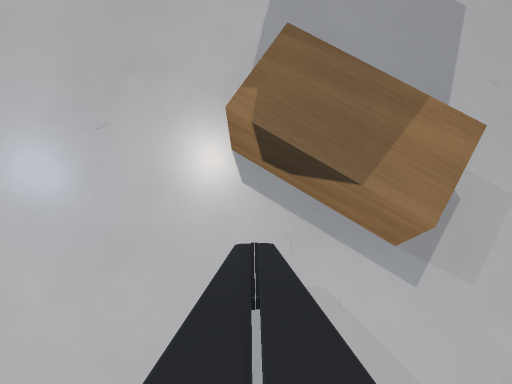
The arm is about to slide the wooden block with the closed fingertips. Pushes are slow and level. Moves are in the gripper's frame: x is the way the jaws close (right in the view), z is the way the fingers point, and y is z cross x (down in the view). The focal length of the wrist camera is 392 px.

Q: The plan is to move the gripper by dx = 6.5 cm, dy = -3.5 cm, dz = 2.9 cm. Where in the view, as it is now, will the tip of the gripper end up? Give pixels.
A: (419, 126)

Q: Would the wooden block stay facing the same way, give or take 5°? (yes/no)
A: no

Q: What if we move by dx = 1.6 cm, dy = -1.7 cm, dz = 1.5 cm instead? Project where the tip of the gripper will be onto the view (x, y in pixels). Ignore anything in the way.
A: (297, 186)

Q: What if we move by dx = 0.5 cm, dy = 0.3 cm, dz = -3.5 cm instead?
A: (273, 322)

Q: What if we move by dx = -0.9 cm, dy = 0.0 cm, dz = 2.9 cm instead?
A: (232, 212)
